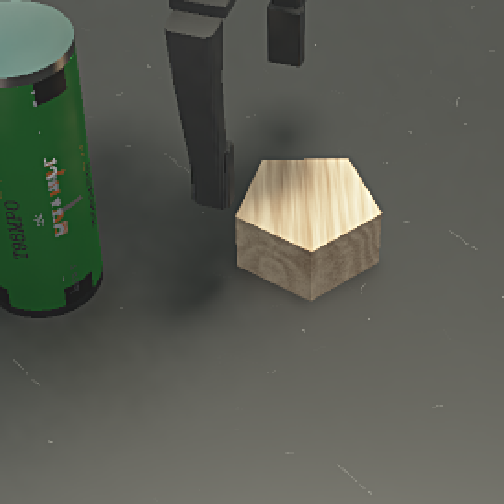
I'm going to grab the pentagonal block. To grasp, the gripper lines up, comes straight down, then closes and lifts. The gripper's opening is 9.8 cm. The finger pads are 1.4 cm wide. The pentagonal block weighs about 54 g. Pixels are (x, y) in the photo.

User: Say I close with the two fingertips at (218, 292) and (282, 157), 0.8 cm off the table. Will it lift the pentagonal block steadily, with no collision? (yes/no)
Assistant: yes
